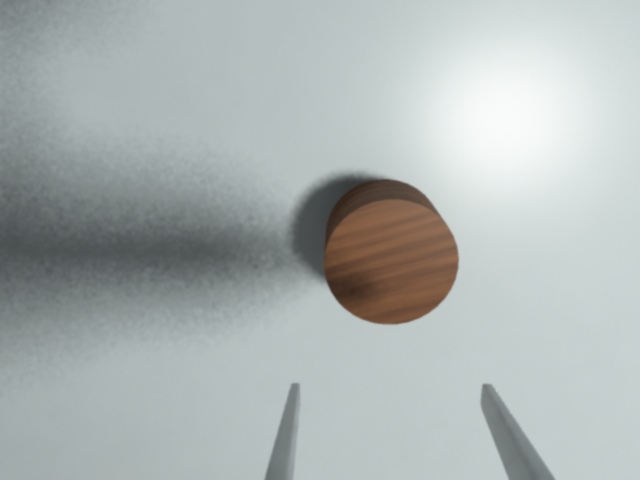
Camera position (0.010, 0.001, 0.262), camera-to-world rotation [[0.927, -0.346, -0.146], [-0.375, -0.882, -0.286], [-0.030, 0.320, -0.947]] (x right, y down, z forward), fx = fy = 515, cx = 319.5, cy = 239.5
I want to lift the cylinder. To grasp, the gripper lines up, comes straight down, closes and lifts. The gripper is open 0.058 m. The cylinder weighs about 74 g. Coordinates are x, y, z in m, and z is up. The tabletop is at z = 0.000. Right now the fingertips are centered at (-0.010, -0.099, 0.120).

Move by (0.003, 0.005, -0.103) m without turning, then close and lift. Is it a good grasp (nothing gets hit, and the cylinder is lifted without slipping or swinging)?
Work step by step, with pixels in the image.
Open fingertips: (316, 262) and (430, 261)
Their height above the table: 0.016 m
Way in: a finger hits the cylinder at (444, 289).
Answer: No

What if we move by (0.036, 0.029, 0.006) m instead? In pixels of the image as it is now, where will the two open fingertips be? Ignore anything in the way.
(375, 286) and (580, 286)

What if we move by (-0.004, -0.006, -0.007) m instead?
(296, 400) and (468, 401)
